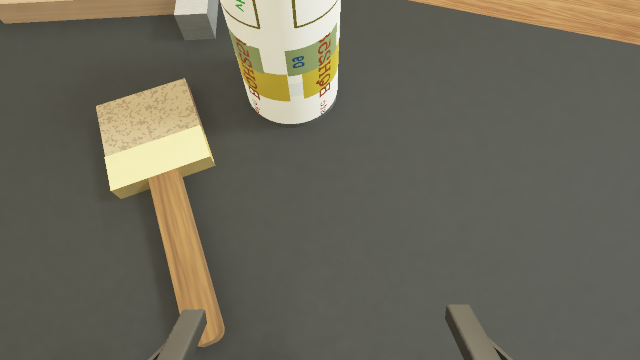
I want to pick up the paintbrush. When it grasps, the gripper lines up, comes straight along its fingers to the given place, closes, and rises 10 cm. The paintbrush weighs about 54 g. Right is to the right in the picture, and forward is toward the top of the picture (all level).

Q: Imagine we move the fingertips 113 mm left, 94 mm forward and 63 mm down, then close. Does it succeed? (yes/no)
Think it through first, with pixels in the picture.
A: Open fingertips: (80, 175) and (221, 172)
Their height above the table: 7 mm
Way in: clear.
The fingers overlap it by 10 mm from their tips.
Width at the pads: 46 mm
Once gripped, the pads press on it about 25° from head-on.
Weight: about 54 g
Center of mass: (163, 171)
The pads can hold that.
Answer: yes

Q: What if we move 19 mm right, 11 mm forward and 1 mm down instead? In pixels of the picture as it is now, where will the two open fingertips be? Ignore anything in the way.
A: (258, 287) and (487, 283)

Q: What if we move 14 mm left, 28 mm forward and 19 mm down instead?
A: (195, 256) and (394, 253)

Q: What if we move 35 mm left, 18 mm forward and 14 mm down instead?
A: (142, 276) and (350, 272)
